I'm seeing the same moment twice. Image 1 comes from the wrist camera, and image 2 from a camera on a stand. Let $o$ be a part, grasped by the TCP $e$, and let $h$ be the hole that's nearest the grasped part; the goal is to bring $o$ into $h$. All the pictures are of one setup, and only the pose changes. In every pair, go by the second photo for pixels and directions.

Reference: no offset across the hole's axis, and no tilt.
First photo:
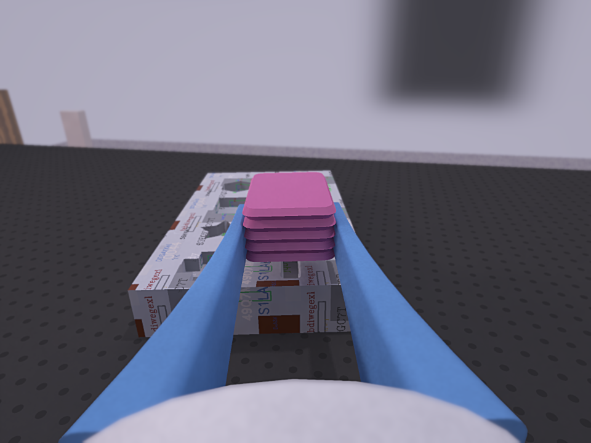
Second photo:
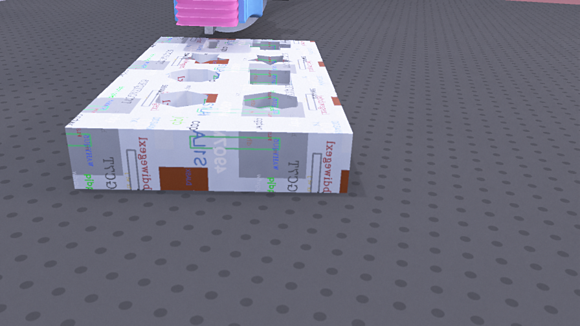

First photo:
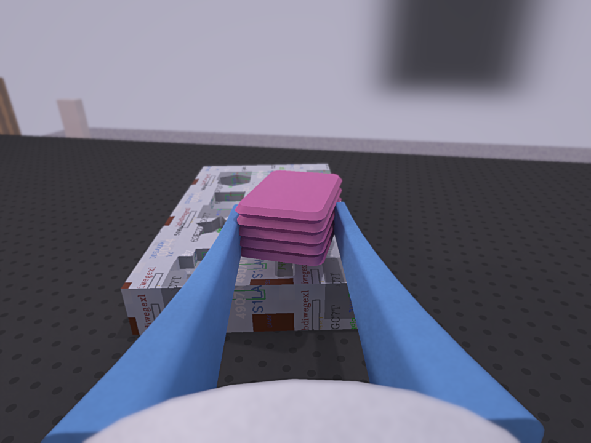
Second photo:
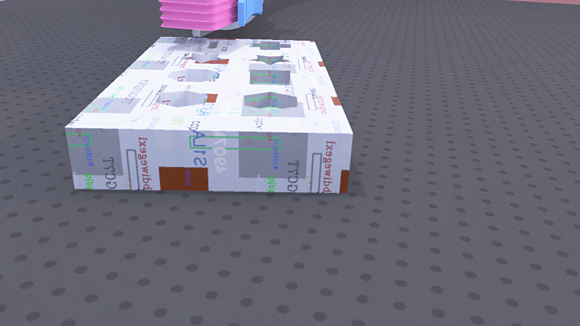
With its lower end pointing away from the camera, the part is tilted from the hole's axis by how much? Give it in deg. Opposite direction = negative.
0
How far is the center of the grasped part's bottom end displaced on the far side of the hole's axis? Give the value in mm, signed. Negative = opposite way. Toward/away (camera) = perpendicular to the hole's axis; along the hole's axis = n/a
0
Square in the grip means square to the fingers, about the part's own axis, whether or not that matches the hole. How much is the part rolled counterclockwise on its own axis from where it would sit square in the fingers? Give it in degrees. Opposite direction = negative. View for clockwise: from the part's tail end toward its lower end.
-16
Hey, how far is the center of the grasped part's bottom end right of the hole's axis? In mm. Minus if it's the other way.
-5
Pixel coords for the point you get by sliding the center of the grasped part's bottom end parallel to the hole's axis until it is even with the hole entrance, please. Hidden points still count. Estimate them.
[204, 44]
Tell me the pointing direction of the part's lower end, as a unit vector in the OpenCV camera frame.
[-0.03, 0.91, 0.42]
